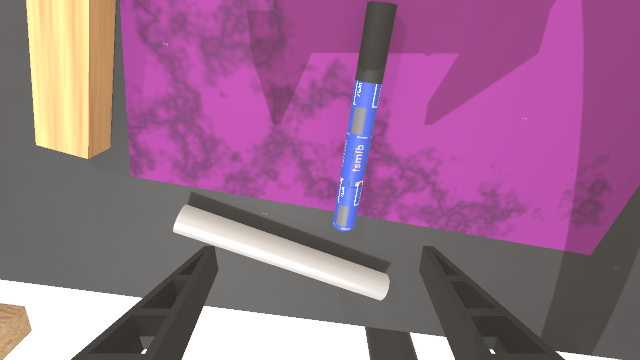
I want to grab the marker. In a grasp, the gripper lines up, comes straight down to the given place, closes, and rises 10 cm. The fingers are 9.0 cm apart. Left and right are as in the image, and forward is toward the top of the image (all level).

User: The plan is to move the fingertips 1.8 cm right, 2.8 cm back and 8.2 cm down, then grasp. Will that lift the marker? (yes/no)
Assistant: yes

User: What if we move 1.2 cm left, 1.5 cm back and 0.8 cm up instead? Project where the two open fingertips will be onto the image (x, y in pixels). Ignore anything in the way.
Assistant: [188, 299] and [394, 299]

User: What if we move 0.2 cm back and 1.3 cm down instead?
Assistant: [225, 243] and [412, 243]

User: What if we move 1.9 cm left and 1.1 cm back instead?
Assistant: [177, 277] and [375, 277]

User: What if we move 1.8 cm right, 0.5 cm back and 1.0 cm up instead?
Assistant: [253, 282] and [468, 282]
